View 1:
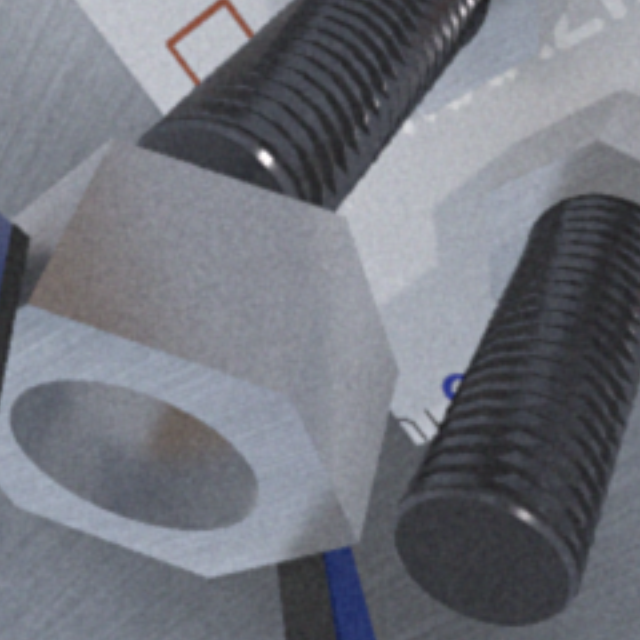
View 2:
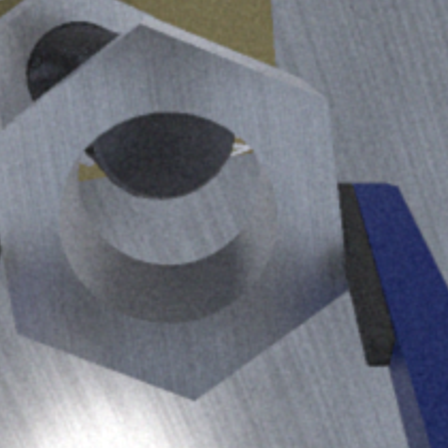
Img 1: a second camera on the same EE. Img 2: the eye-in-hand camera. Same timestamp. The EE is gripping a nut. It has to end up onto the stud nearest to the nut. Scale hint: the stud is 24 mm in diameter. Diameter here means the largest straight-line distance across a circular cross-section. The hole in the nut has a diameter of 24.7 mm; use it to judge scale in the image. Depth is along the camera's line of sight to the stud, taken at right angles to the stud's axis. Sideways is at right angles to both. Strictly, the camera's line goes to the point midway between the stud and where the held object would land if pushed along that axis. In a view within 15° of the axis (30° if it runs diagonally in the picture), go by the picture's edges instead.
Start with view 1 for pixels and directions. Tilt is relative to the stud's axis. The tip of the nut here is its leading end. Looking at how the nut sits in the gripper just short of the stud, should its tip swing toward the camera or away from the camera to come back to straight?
Its tip should swing 6° away from the camera.
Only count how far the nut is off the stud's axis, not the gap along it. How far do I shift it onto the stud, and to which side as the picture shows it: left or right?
5.2 mm to the left
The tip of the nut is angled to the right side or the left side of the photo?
It is angled to the left side.
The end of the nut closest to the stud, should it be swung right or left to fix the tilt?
It should be swung right.
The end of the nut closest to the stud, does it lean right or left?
It leans left.
